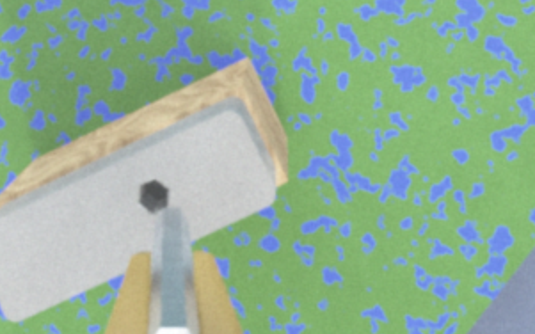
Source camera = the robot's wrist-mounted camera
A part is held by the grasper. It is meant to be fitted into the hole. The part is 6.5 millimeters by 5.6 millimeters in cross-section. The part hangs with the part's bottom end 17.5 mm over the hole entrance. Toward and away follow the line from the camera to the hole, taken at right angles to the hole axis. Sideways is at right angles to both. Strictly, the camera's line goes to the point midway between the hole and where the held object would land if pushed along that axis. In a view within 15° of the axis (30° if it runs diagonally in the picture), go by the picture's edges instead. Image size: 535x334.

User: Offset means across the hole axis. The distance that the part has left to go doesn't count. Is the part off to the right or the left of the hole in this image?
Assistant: The right
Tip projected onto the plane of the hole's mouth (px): (183, 190)
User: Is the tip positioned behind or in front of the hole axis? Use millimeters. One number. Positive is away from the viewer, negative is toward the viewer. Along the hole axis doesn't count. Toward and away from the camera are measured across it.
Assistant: -4.0
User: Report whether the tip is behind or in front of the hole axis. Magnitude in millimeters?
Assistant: In front, 4.0 mm
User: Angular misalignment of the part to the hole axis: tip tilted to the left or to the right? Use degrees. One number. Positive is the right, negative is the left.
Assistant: -5
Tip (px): (171, 223)
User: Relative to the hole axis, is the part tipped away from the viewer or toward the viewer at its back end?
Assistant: Toward
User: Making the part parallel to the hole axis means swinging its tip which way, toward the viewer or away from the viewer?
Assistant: Toward
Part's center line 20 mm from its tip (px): (172, 258)
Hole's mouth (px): (153, 196)
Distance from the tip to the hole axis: 6.6 mm
